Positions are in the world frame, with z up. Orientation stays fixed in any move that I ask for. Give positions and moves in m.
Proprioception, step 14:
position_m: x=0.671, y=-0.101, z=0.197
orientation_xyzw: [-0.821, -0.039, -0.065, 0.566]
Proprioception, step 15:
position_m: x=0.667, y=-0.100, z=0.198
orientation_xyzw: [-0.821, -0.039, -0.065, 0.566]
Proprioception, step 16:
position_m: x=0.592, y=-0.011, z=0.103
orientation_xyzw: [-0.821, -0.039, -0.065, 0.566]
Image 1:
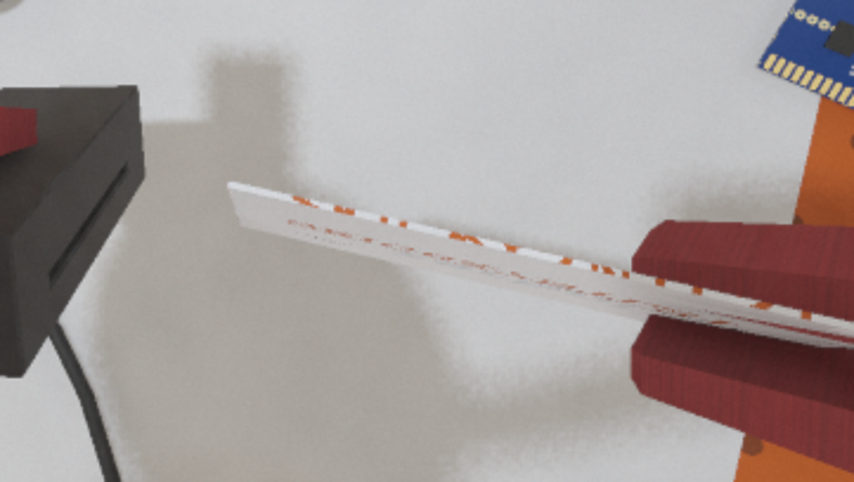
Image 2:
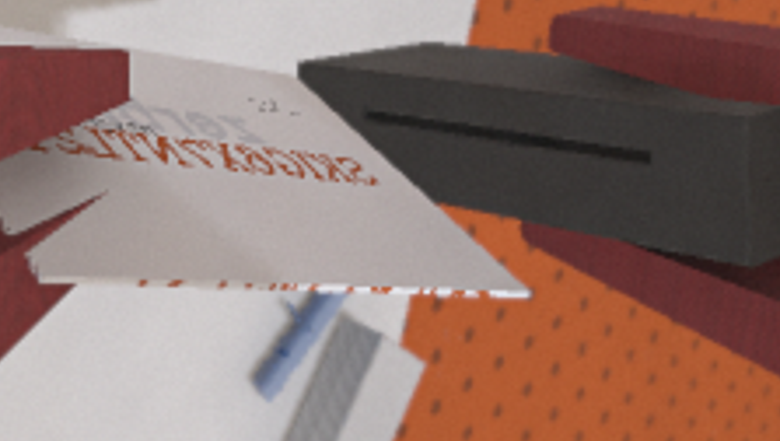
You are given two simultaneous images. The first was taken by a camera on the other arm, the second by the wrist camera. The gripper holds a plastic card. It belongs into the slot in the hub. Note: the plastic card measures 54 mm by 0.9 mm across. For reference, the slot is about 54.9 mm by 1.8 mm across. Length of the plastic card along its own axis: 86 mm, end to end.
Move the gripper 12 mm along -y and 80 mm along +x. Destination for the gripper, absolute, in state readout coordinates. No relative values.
x=0.672, y=-0.023, z=0.103

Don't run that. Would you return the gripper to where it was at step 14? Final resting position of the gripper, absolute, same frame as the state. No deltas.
x=0.671, y=-0.101, z=0.197
